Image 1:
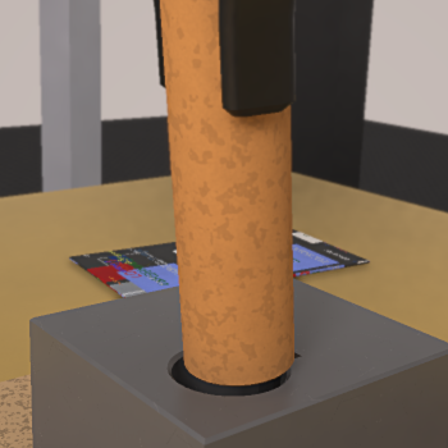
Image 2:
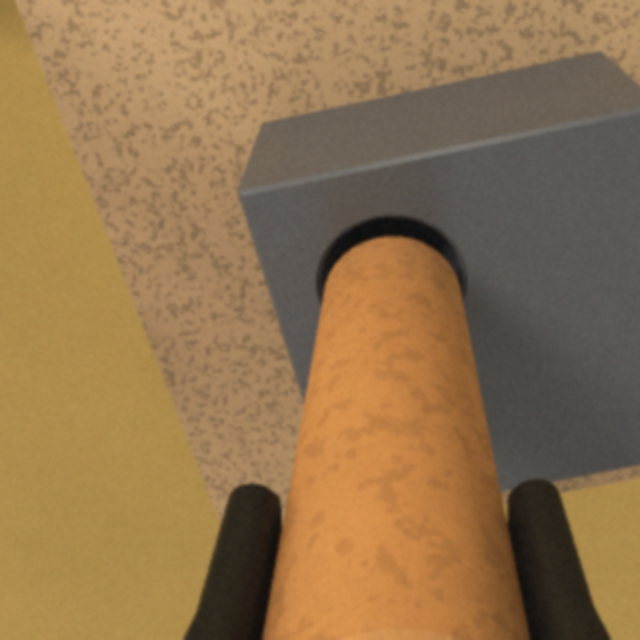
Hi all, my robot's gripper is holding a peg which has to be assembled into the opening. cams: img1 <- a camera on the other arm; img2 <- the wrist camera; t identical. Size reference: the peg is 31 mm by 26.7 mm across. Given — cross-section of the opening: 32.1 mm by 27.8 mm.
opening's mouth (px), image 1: [229, 367]
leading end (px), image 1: [239, 359]
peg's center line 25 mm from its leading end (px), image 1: [235, 263]
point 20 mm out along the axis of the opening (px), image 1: [232, 289]
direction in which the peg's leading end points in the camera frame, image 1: [0.03, 0.94, 0.33]
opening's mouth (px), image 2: [392, 283]
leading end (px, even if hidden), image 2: [392, 299]
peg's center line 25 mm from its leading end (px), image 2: [393, 366]
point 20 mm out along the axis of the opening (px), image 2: [395, 342]
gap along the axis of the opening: 2 mm
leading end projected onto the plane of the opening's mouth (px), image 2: [392, 294]
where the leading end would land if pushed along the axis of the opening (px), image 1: [239, 365]
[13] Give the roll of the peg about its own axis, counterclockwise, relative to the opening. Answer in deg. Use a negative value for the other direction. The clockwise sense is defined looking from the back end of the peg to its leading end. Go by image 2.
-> 13
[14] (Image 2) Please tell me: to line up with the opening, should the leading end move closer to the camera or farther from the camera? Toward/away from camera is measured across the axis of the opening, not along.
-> closer
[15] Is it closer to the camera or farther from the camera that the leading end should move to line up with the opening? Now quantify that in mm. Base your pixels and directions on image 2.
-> 3 mm closer
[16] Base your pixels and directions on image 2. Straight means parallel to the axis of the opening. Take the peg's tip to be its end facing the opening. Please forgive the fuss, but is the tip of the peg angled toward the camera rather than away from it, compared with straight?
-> No
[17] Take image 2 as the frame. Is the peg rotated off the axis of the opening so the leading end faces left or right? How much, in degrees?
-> 1° right
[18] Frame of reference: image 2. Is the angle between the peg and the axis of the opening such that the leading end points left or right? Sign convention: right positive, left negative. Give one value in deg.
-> 1
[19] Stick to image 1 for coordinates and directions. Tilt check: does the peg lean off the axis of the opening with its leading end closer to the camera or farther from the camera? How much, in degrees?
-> 4° farther
